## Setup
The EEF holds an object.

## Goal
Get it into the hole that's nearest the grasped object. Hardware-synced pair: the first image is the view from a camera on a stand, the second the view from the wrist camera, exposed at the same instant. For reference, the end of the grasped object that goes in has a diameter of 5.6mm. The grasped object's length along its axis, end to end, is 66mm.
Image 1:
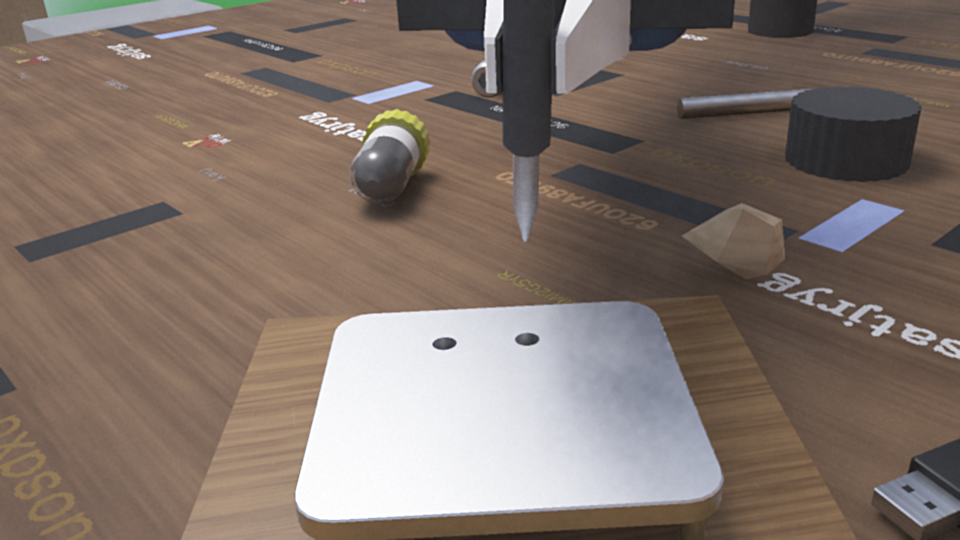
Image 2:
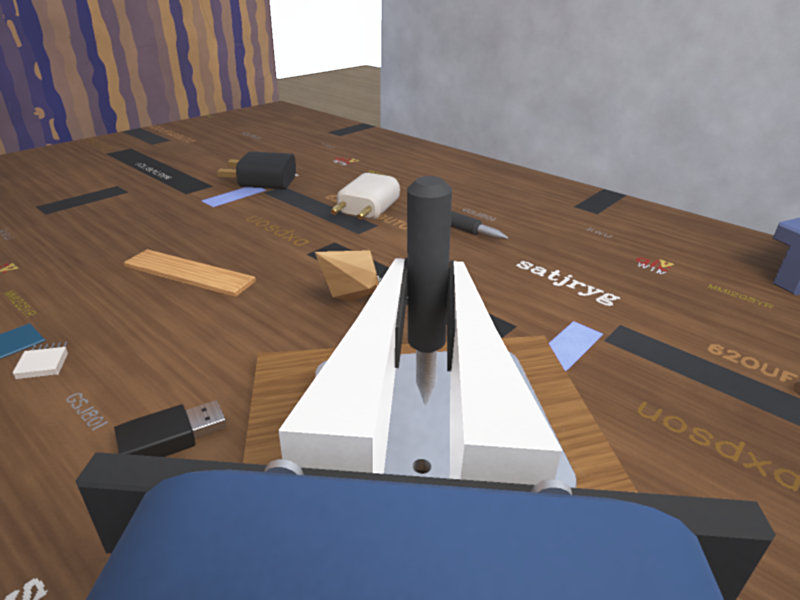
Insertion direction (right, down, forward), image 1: [0.04, 0.89, 0.46]
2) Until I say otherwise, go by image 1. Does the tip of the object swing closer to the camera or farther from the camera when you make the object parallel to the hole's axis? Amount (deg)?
0 deg
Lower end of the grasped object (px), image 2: (425, 404)
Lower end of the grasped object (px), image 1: (525, 240)
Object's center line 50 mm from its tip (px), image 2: (428, 247)
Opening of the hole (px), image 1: (527, 339)
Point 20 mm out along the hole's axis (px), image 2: (425, 419)
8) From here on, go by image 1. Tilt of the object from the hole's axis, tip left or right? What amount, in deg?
Left, 2 deg
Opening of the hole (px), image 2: (421, 466)
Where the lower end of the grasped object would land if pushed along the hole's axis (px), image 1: (527, 339)
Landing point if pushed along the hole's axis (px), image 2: (421, 466)
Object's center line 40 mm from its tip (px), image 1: (527, 61)
